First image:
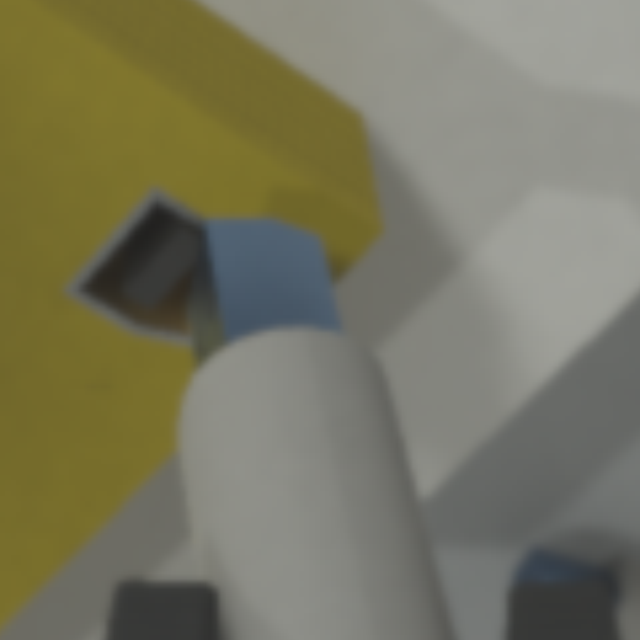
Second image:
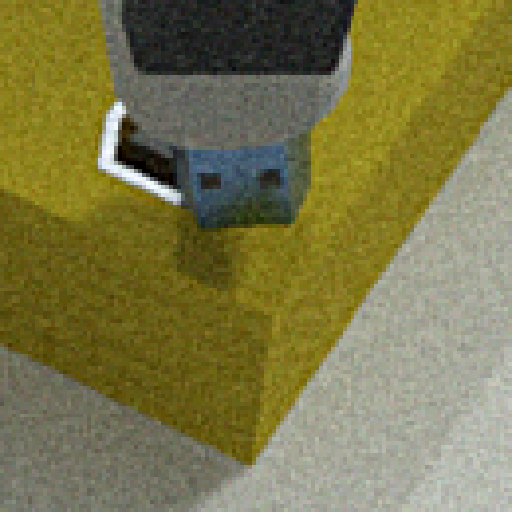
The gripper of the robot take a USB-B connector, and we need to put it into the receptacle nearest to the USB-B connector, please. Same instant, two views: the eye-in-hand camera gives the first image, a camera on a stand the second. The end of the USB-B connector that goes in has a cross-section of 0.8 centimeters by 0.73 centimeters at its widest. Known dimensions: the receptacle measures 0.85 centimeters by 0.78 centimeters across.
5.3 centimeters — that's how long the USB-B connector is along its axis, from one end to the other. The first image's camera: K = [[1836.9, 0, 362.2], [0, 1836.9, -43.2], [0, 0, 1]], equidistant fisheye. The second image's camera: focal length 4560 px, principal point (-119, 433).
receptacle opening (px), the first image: (166, 276)
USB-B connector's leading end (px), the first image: (253, 265)
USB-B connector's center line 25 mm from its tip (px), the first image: (318, 586)
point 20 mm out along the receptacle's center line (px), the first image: (165, 479)
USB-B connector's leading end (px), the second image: (244, 177)
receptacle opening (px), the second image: (186, 140)
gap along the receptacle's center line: 0.0028 m
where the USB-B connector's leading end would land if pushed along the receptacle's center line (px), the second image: (241, 206)
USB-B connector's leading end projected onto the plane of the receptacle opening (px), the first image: (251, 241)

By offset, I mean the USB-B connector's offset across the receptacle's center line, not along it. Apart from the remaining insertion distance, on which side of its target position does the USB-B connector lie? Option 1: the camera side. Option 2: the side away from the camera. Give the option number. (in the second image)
1

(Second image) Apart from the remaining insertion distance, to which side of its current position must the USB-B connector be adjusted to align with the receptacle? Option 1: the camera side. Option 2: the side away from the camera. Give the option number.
2

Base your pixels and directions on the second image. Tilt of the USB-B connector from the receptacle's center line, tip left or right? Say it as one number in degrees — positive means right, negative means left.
7

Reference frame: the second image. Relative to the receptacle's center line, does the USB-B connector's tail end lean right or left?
left

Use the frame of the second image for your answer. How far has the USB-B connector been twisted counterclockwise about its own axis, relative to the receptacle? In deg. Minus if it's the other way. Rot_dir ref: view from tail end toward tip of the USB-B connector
29

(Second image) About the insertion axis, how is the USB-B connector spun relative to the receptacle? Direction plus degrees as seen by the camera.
CCW 29°

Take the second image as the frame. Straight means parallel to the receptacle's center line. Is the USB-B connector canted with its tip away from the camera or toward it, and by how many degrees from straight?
Tip away from the camera, 8°

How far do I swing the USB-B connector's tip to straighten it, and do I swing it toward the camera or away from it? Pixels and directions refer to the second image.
8°, toward the camera

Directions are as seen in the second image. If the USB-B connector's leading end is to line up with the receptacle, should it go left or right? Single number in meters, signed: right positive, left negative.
-0.0038

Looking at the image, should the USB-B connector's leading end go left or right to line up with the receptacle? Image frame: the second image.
left

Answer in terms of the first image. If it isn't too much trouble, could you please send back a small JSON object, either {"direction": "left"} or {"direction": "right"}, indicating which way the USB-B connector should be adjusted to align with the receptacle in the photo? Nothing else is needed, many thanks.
{"direction": "left"}

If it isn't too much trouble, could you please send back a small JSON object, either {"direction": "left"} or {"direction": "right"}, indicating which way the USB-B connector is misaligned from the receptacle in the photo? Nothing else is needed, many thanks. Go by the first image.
{"direction": "right"}
